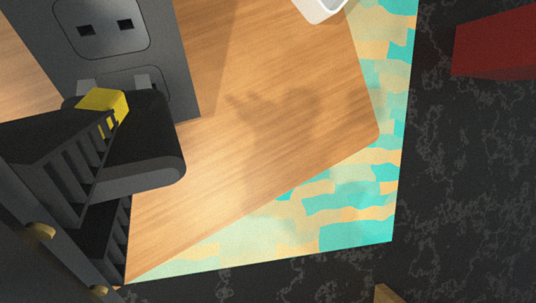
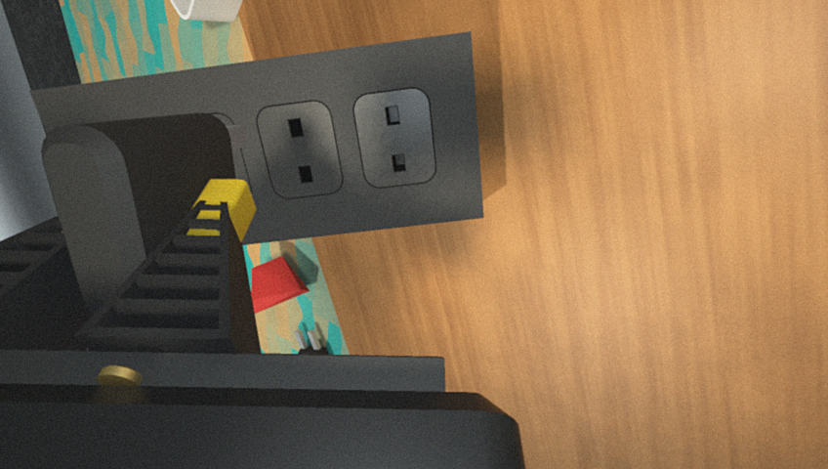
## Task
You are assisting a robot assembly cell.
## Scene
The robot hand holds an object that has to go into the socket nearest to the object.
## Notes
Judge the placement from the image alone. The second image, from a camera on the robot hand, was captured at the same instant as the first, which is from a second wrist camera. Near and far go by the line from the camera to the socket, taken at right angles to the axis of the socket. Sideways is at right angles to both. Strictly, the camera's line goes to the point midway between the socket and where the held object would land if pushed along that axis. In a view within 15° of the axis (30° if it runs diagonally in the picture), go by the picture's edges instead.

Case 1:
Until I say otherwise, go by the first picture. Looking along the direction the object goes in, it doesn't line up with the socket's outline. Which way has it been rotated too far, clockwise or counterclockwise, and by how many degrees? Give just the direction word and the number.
clockwise 7.9
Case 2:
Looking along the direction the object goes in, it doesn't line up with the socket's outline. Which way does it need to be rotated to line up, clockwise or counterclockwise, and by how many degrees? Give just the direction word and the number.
counterclockwise 7.9
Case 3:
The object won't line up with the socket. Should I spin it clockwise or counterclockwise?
Spin it 7.9° counterclockwise.
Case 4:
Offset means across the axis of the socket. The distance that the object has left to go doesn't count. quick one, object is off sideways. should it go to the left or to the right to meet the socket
to the left
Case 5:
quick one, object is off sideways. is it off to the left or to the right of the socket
to the right
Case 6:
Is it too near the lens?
Yes
